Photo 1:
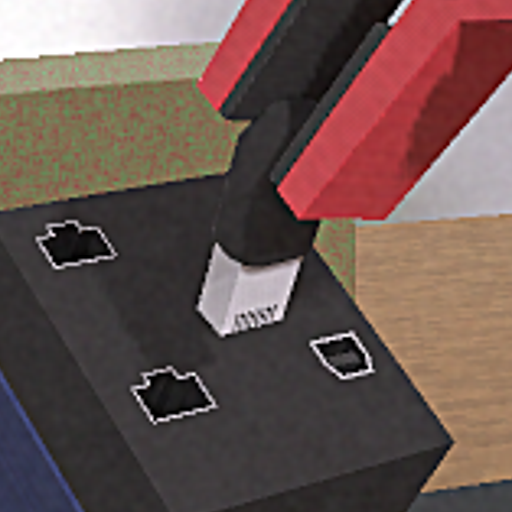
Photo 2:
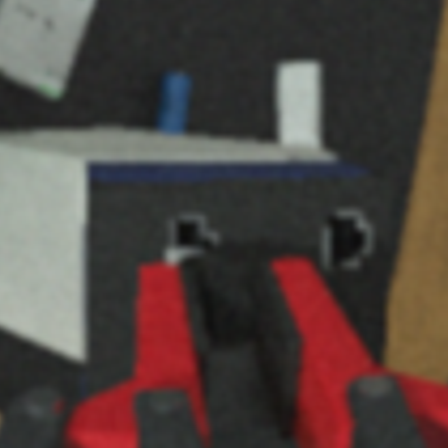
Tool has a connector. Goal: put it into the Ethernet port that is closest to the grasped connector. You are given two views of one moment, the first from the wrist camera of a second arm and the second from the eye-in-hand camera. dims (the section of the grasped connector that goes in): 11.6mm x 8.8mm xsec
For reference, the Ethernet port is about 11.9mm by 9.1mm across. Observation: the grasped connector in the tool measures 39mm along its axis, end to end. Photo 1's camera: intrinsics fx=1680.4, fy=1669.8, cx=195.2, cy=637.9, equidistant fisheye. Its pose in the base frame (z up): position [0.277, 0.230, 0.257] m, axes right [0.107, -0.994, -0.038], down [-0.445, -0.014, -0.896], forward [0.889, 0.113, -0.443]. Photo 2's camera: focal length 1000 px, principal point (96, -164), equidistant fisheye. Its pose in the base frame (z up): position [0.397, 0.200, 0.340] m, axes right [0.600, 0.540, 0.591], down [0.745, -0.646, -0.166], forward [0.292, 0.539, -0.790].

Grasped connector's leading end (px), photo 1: (239, 315)
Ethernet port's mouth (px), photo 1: (174, 397)
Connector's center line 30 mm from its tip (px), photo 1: (286, 161)
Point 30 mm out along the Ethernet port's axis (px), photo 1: (232, 274)
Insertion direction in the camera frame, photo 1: [-0.30, 0.52, 0.80]
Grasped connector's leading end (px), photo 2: (182, 276)
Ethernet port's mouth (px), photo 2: (187, 245)
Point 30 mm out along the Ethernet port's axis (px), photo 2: (201, 274)
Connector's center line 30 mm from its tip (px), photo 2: (220, 306)
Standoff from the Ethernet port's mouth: 24 mm
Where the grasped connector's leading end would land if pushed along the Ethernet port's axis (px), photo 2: (173, 254)
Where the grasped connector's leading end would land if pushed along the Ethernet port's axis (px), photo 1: (193, 409)
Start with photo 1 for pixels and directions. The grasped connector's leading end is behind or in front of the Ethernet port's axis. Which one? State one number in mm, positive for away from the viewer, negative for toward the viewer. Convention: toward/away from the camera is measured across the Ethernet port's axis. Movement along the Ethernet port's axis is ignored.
-1
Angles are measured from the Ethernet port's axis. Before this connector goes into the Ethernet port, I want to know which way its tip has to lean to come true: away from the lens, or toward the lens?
Away from the lens
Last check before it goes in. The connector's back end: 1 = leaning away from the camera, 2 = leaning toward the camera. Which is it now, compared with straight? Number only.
1
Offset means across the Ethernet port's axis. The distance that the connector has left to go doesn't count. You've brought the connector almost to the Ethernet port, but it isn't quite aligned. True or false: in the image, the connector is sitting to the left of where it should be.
False
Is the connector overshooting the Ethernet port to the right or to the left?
right
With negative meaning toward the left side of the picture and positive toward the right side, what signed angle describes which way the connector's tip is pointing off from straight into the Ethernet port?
+7°
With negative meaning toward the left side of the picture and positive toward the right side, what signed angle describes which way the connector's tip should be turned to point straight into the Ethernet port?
-7°
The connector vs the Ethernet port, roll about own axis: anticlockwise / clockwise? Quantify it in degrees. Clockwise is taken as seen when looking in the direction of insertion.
Anticlockwise, 1°
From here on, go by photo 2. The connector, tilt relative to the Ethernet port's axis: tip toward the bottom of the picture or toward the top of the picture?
Down
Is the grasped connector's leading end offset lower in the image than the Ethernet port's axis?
Yes
